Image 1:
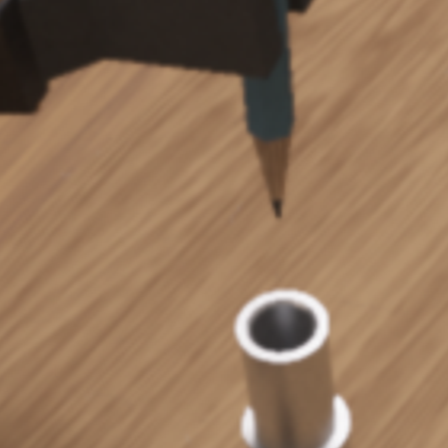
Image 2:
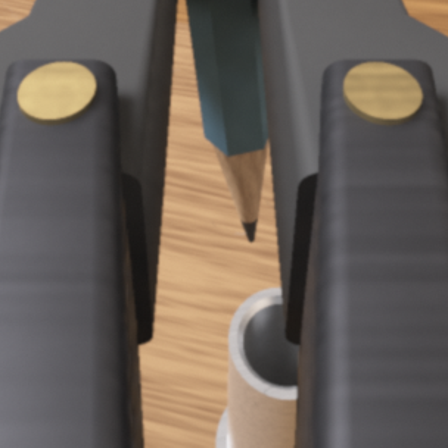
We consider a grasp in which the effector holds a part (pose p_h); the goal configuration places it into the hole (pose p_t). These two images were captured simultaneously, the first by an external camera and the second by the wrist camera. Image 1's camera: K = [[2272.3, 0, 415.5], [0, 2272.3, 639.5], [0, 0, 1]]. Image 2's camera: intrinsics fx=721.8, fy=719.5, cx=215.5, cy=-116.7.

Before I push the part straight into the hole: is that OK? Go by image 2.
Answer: Not yet. Tilt the part's back end 5° right, pivoting on its leading end. Shift the part 6 mm right and 1 mm farther from the camera. Then push it straight in.
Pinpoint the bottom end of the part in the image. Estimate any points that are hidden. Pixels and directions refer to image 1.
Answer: (278, 216)
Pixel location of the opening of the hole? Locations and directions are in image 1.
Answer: (282, 325)
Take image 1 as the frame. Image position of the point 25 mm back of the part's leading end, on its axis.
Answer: (269, 107)
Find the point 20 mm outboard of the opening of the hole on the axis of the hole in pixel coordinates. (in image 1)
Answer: (272, 253)
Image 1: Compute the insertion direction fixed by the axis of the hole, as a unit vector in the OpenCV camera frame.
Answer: [0.04, 0.56, 0.83]
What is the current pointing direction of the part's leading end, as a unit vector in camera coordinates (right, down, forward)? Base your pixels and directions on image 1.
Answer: [0.02, 0.63, 0.78]
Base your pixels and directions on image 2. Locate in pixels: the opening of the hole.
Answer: (284, 339)
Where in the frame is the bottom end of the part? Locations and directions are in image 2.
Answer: (251, 239)
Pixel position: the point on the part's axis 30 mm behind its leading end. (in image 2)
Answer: (233, 74)
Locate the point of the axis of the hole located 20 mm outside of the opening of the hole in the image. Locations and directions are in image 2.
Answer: (290, 253)
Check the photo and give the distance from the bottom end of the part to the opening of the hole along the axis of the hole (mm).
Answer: 24 mm
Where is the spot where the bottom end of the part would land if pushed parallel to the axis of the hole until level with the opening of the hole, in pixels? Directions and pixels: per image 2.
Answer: (248, 344)
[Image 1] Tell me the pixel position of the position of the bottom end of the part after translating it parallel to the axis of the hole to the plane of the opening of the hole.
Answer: (289, 303)
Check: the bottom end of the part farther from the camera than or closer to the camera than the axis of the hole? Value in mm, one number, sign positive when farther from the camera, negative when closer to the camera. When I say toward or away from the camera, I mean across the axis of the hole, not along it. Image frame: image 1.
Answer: 5
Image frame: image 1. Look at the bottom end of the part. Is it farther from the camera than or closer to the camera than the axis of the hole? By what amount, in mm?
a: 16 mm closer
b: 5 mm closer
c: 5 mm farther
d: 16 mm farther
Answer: c
